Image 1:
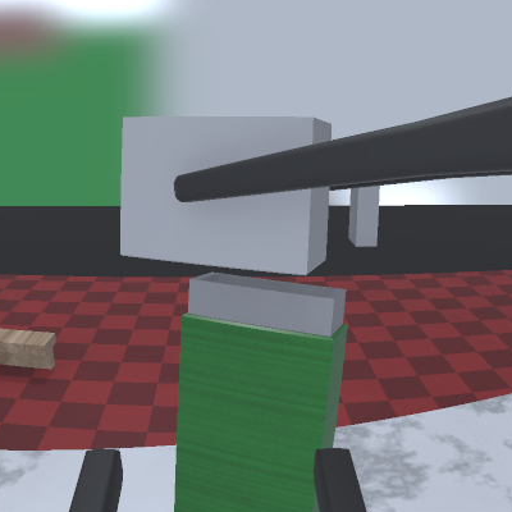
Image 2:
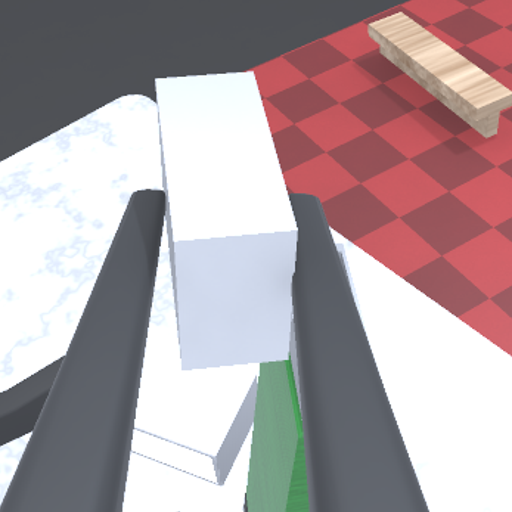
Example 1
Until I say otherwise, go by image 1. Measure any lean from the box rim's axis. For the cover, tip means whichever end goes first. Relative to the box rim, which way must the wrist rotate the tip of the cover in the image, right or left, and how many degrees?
Left, 1.7 degrees
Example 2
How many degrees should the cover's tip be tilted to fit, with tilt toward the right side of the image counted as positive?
-1.7°
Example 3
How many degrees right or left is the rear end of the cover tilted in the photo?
1.7° left.
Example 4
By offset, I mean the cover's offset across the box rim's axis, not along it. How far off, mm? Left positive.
10 mm
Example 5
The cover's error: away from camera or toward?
Toward the camera.
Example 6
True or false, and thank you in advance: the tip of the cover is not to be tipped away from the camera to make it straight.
True
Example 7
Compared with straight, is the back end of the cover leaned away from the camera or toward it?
Toward the camera
